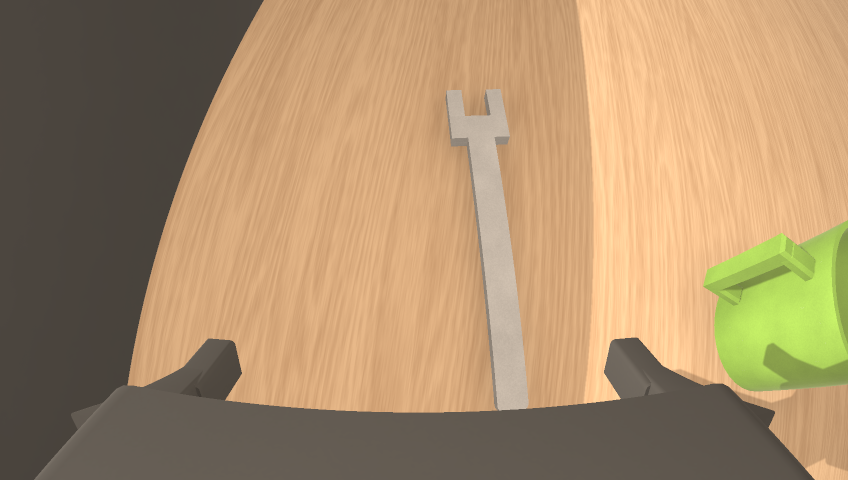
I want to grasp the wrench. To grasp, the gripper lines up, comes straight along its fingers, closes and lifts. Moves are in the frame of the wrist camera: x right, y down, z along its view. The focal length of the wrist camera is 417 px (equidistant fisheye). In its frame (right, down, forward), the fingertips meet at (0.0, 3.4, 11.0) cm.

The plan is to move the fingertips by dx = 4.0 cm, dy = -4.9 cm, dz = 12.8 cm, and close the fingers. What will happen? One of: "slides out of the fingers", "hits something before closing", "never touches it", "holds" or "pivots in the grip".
holds
